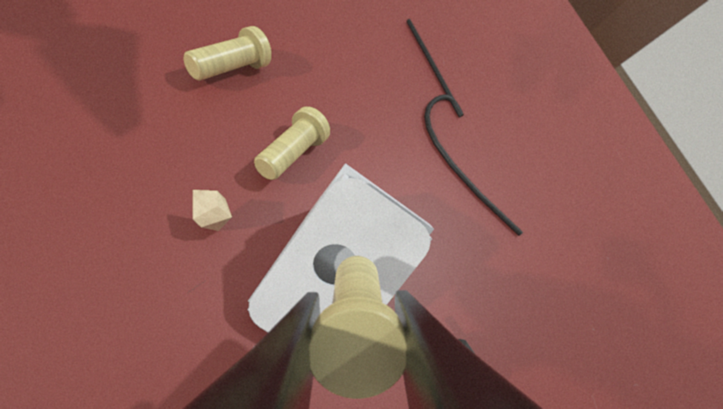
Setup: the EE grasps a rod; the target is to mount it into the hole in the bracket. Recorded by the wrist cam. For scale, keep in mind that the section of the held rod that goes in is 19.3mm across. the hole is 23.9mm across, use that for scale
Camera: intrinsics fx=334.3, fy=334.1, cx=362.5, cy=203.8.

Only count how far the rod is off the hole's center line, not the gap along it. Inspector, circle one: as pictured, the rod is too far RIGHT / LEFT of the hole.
Right
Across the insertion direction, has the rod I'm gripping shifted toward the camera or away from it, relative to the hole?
It has shifted toward the camera.
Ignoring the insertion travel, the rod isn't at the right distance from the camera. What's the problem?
It's too close to the camera.
